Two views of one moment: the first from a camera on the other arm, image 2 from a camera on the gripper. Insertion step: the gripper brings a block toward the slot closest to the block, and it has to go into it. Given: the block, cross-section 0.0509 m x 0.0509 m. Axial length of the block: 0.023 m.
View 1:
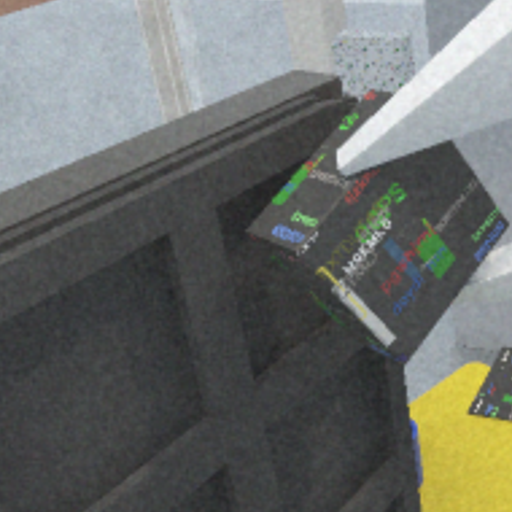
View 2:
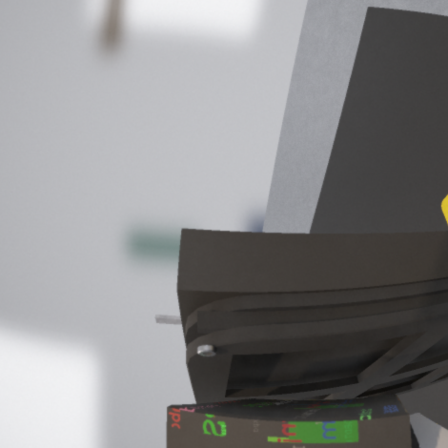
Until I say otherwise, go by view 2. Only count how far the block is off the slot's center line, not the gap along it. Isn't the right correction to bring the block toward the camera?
No
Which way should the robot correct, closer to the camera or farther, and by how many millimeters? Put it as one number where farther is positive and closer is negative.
+14 mm
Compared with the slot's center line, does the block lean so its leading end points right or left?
Right
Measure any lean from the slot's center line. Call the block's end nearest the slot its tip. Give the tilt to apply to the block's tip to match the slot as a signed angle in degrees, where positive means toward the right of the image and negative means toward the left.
-10°
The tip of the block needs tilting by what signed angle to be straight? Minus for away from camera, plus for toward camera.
-13°
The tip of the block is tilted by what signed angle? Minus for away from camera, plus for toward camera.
+13°
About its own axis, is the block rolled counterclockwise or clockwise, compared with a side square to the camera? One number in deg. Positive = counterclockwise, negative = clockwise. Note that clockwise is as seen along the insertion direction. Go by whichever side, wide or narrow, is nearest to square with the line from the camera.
13
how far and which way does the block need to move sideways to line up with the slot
5 mm right
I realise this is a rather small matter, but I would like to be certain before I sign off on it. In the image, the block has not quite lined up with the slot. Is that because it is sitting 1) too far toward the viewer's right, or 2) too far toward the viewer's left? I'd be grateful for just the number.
2
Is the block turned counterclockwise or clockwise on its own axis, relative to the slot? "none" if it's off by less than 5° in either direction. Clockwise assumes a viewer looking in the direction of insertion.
Counterclockwise
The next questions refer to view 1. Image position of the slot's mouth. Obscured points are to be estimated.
[306, 256]
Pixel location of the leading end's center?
[362, 219]
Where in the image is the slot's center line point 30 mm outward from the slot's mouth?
[394, 278]
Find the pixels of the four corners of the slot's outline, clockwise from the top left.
[215, 206], [353, 131], [375, 293], [255, 388]
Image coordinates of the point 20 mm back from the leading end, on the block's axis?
[407, 234]
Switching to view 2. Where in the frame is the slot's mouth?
[313, 375]
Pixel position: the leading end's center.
[304, 406]
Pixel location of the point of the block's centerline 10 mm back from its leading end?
[305, 440]
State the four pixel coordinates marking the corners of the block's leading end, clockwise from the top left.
[171, 404], [251, 398], [394, 393], [405, 411]
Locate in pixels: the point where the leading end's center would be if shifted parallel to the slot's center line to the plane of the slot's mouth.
[296, 367]
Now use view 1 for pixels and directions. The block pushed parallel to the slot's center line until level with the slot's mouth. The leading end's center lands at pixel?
[328, 211]
